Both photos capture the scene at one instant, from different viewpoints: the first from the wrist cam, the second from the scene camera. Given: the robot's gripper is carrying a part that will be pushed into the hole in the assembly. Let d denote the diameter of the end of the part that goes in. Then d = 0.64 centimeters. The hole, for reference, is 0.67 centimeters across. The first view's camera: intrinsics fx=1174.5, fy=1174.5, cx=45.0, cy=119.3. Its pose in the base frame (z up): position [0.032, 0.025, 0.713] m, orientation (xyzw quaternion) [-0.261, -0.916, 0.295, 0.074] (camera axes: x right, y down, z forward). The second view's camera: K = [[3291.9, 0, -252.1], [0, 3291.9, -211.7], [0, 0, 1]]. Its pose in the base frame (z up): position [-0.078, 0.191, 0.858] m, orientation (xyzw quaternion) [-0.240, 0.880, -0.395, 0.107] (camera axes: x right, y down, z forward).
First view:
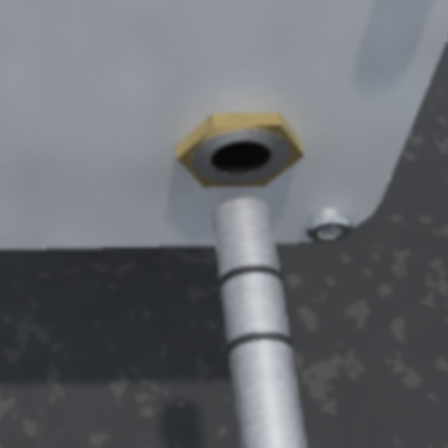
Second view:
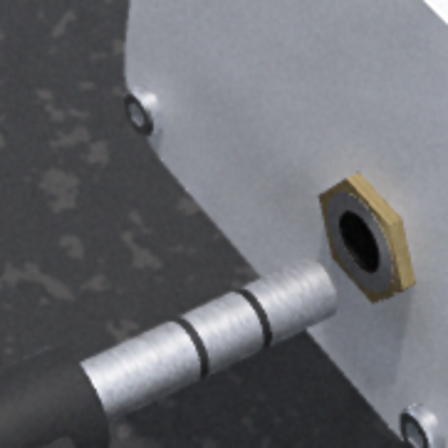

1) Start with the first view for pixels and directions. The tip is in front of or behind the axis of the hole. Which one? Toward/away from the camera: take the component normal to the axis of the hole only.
Behind

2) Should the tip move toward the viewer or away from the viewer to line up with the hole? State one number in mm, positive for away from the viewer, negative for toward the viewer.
-4

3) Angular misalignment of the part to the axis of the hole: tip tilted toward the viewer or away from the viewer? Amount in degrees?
0°

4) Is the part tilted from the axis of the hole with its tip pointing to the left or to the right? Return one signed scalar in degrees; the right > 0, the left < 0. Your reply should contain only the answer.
0

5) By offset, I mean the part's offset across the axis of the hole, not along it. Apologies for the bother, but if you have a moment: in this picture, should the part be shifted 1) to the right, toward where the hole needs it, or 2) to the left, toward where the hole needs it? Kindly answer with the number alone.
1

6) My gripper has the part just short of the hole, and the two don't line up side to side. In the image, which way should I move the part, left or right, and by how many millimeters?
Right, 1 mm
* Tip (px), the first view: (240, 206)
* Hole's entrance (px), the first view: (240, 157)
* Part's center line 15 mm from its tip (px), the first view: (257, 331)
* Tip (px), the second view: (325, 283)
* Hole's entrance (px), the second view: (359, 241)
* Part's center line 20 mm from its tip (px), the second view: (161, 361)
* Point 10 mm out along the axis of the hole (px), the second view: (277, 279)
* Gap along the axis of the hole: 4 mm
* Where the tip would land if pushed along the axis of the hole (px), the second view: (354, 270)
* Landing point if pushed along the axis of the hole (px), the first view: (236, 178)
